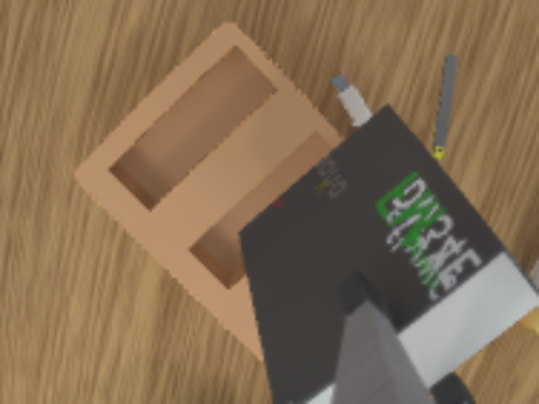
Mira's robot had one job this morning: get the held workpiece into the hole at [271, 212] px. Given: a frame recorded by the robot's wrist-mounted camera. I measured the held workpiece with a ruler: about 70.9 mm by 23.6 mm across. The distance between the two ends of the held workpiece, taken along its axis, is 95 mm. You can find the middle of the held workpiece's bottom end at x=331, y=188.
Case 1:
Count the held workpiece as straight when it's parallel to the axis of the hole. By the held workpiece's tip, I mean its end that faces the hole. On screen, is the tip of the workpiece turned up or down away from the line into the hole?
up
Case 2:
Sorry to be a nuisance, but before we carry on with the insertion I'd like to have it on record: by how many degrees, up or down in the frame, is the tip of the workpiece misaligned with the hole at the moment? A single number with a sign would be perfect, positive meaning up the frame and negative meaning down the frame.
+15°
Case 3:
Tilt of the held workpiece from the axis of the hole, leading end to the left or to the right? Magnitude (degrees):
Left, 8°
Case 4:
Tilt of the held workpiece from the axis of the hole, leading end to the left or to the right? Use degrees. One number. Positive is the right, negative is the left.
-8
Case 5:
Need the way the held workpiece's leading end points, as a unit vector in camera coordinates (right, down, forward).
[-0.17, -0.54, 0.83]
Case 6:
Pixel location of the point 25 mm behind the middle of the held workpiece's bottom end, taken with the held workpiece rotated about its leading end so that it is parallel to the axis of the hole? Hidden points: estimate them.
x=337, y=204
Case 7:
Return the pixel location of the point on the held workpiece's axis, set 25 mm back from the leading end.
x=347, y=222
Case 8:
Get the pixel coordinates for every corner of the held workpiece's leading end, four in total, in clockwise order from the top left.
x=240, y=231, x=387, y=104, x=422, y=145, x=279, y=265
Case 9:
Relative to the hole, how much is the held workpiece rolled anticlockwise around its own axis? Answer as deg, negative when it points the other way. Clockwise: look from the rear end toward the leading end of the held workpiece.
0
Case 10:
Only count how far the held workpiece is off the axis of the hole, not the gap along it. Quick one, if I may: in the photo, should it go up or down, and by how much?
Down, 15.8 mm
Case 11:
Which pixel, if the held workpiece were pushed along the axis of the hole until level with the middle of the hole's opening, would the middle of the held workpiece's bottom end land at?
x=325, y=174
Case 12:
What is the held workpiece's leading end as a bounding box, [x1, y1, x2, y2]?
[240, 104, 422, 265]
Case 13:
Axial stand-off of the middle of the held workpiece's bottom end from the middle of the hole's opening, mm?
Unclear when looking along the axis: roughly 7 to 35 mm. A look from the side would settle it.
